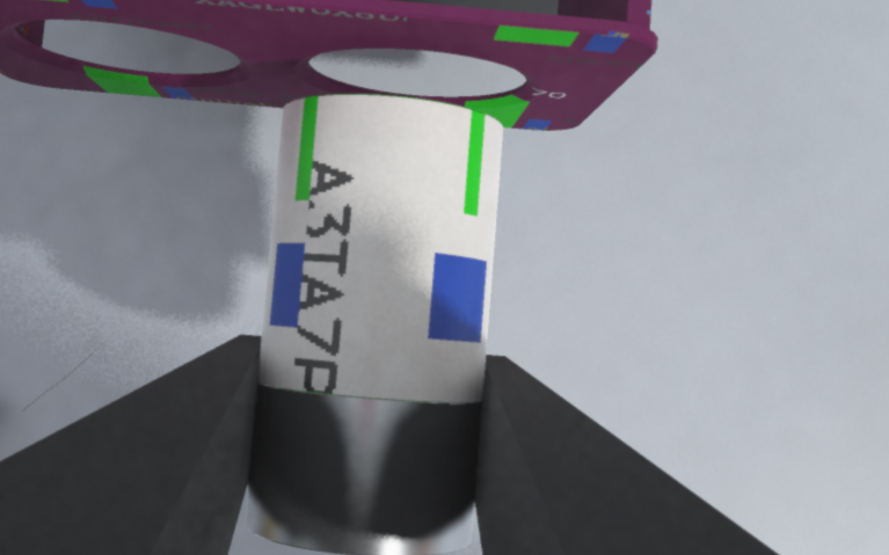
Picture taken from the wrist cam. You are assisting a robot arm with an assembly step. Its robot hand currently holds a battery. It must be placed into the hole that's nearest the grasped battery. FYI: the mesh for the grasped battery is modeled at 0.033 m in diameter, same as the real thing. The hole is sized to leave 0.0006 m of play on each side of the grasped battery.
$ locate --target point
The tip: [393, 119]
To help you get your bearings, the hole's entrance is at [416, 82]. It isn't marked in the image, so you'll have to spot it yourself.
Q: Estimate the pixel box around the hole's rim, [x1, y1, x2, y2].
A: [307, 52, 526, 106]
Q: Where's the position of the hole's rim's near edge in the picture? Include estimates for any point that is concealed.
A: [420, 54]
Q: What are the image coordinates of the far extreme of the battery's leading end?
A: [392, 139]
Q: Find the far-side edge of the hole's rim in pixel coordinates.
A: [413, 105]
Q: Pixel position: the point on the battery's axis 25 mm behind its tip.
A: [379, 285]
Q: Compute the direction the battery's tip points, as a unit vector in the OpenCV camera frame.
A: [0.08, -0.99, 0.08]
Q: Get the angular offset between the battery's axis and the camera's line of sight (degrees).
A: 78
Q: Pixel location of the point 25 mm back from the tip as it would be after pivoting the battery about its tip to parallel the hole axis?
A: [379, 285]
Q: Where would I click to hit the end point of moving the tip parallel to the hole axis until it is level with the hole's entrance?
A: [397, 71]
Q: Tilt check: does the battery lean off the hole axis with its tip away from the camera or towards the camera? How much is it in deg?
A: 1° away
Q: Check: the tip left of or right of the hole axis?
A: Left
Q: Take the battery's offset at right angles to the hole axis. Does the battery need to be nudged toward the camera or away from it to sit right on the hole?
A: Away from it
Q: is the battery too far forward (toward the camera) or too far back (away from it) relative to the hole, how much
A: too far forward, 6 mm
